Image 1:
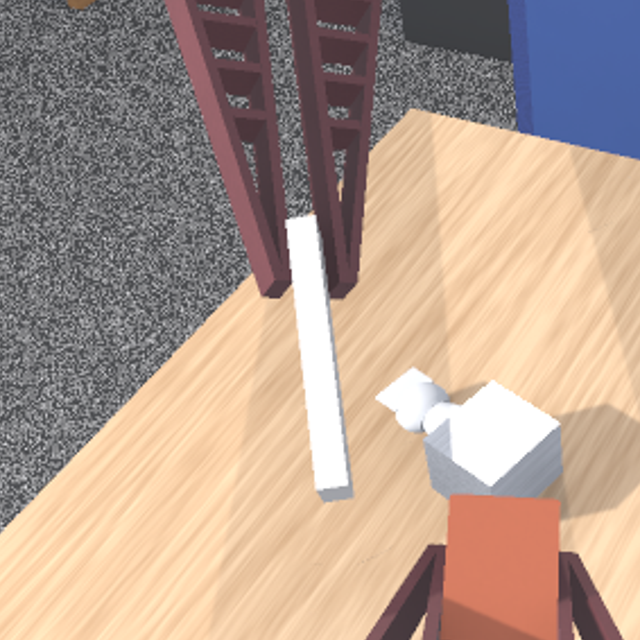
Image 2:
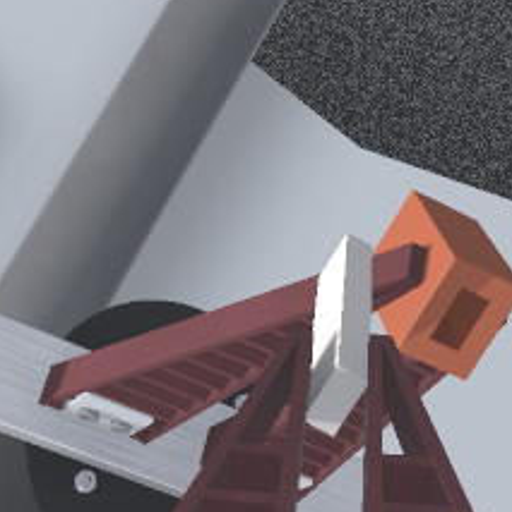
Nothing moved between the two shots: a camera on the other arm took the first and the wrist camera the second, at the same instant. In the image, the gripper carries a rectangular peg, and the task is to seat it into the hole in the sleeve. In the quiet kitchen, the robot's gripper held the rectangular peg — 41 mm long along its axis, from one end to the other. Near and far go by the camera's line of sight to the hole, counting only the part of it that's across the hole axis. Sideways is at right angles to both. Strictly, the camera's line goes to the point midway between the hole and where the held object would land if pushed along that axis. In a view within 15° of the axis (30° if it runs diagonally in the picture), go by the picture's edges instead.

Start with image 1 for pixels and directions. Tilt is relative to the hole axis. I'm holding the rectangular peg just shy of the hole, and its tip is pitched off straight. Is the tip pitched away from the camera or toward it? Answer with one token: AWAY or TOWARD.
AWAY

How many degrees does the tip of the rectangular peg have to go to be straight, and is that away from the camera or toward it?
3°, toward the camera

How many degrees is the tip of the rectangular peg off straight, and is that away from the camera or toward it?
3°, away from the camera

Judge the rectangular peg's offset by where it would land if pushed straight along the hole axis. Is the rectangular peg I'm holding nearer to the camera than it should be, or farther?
It's farther than it should be.

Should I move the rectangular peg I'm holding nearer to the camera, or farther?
I should move it nearer.

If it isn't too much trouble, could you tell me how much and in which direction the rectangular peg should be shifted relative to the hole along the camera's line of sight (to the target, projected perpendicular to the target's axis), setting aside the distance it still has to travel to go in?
3.4 mm toward the camera

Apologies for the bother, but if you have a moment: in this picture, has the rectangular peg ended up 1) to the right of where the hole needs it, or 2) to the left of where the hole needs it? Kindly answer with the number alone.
2

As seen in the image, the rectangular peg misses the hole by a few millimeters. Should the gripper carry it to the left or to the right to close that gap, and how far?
To the right, 23.5 mm

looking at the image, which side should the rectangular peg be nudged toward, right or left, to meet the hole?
right

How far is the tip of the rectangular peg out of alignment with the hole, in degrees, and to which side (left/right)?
13 degrees, right

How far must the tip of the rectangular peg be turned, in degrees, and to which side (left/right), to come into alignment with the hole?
13 degrees, left
